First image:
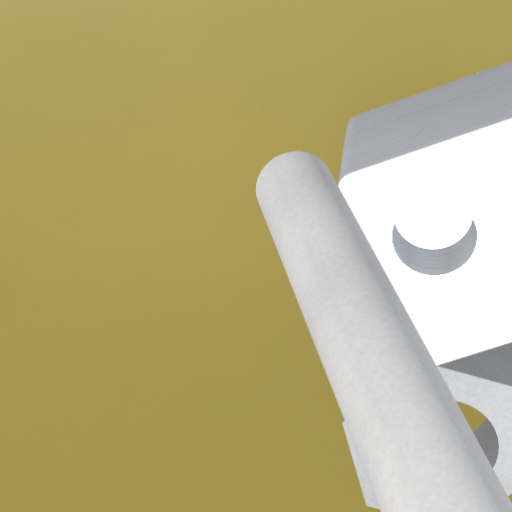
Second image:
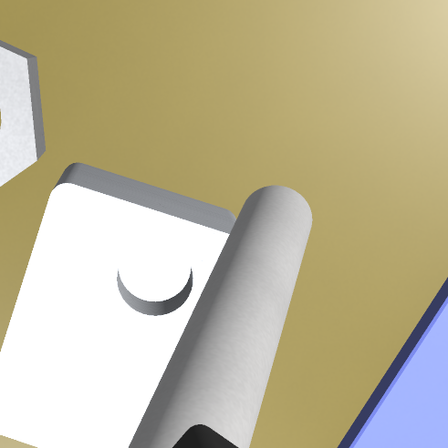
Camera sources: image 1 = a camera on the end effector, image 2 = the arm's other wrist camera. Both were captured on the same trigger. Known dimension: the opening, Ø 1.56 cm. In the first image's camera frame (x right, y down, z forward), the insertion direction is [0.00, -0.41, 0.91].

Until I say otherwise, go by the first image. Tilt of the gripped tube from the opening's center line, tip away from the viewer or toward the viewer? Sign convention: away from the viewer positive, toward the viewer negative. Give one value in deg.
-3
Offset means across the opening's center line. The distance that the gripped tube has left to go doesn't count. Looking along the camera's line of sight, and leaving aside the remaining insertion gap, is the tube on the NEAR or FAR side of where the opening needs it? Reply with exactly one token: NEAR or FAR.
NEAR
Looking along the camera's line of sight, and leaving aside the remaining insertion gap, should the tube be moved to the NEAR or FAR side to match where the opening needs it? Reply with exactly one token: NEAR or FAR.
FAR
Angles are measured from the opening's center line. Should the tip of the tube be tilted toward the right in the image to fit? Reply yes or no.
yes
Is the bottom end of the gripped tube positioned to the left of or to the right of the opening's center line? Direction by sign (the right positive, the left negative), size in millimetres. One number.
-26.0
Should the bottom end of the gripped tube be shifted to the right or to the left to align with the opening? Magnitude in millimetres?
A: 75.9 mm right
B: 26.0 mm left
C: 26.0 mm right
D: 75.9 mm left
C
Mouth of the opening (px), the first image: (434, 236)
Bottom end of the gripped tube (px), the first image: (294, 186)
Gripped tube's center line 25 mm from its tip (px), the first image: (325, 252)
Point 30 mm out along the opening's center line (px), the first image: (438, 312)
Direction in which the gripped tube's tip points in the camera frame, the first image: [-0.28, -0.47, 0.84]
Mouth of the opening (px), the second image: (154, 279)
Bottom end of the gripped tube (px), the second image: (276, 218)
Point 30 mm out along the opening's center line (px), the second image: (156, 318)
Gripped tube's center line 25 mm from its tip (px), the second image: (258, 265)
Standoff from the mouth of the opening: 2.2 mm
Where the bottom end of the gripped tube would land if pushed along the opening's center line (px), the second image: (274, 216)
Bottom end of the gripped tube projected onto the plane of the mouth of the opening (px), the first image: (295, 182)
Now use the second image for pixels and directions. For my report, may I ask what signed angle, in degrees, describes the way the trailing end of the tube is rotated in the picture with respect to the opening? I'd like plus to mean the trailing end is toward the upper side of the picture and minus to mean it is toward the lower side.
-10°
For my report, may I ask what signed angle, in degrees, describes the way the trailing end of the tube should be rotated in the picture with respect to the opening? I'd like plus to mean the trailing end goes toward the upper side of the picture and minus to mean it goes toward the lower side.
+10°
